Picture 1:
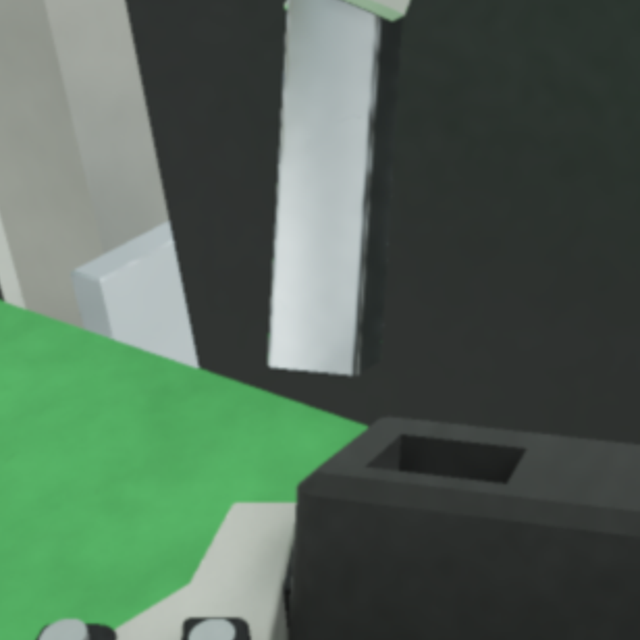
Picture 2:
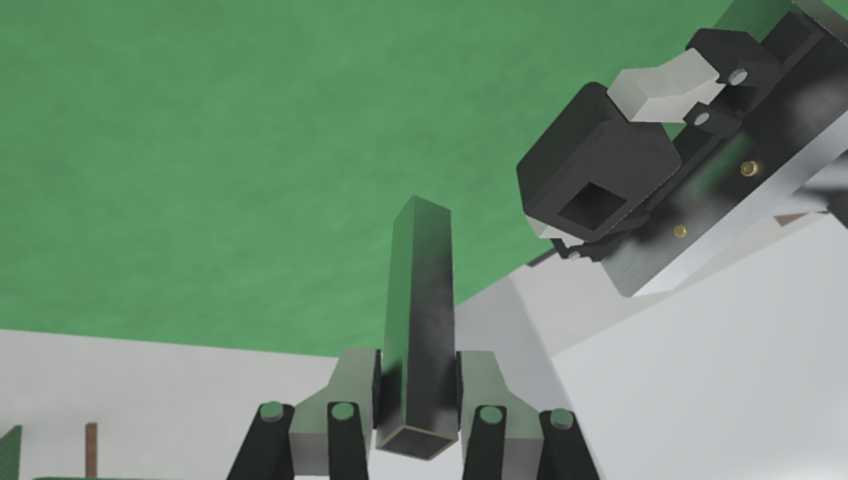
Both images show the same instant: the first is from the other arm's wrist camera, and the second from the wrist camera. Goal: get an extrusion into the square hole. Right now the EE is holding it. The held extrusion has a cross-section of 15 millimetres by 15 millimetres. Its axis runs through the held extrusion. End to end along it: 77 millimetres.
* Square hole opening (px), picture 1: (450, 457)
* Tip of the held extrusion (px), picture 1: (325, 362)
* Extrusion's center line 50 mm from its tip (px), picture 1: (344, 55)
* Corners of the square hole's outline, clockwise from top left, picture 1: (364, 467), (401, 434), (527, 448), (506, 484)
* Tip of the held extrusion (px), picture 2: (422, 217)
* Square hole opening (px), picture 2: (591, 207)
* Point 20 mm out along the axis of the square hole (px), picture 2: (605, 251)
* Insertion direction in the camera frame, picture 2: [0.02, -0.71, 0.70]
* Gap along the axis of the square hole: 0.4 mm
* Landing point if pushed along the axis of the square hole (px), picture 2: (422, 216)
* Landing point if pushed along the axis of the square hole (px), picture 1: (325, 365)
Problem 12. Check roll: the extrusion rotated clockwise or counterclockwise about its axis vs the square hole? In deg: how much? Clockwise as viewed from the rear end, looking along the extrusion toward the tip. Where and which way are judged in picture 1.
Counterclockwise, 1 degree
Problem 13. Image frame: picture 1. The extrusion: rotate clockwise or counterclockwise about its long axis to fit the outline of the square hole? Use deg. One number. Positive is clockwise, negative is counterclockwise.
1
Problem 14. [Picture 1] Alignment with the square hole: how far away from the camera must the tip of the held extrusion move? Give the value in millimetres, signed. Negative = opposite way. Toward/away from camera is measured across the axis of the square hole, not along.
-53.0
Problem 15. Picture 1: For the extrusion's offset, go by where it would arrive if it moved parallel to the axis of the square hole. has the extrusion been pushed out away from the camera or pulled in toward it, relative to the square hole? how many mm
pushed out away from the camera, 53.0 mm
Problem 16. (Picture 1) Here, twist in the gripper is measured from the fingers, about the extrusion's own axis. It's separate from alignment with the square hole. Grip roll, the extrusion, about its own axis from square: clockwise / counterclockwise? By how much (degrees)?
Clockwise, 27 degrees
